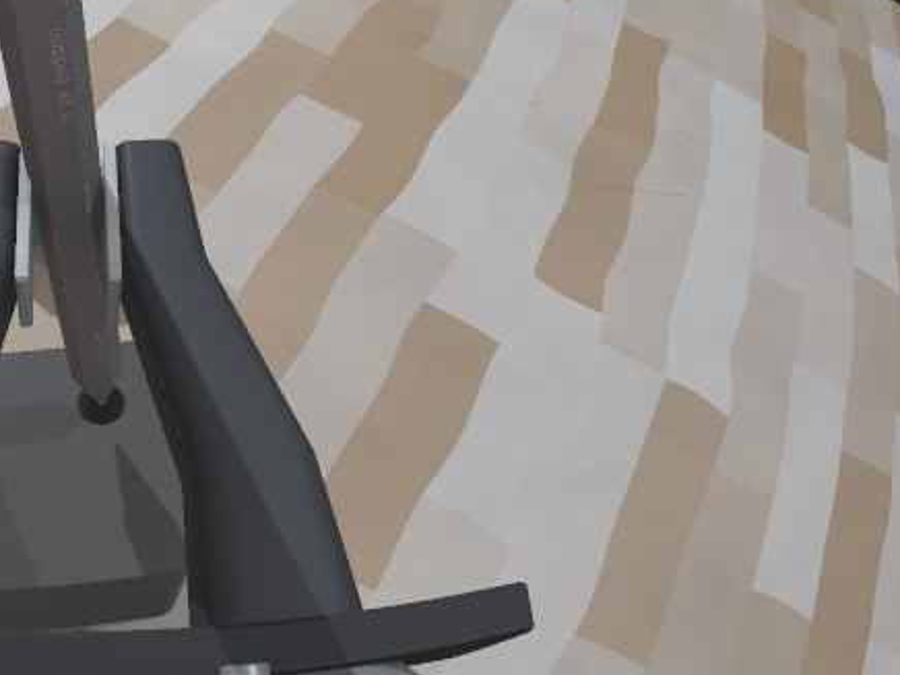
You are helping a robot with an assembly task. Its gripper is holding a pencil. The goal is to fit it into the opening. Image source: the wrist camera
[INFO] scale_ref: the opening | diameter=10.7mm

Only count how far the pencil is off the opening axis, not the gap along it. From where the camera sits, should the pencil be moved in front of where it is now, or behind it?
behind

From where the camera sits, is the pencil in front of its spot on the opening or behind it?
in front

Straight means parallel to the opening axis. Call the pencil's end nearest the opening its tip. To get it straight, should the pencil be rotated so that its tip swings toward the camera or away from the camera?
Toward the camera

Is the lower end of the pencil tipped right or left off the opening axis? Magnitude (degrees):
Right, 4 degrees

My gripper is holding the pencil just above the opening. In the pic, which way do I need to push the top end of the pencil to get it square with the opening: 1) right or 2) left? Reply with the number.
1
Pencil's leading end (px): (102, 402)
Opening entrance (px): (101, 403)
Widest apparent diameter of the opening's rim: 49 px
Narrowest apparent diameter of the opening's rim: 42 px
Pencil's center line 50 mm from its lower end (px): (80, 275)
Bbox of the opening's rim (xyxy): [76, 382, 125, 424]
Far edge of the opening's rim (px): (101, 382)
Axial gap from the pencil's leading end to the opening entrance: 6.1 mm
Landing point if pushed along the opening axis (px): (101, 414)
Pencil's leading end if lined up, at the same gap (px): (101, 390)
